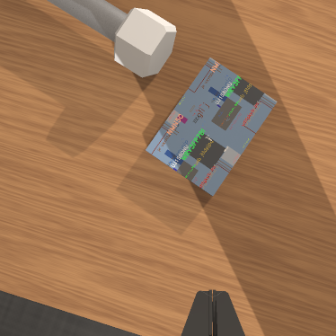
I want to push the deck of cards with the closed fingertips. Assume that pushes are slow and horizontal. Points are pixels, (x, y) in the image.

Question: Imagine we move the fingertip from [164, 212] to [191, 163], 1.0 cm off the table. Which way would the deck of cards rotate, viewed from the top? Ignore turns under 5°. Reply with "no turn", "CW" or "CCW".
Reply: no turn

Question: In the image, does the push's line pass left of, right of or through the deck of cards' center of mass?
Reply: Through it

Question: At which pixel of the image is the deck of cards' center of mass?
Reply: [211, 128]

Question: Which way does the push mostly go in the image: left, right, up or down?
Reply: up
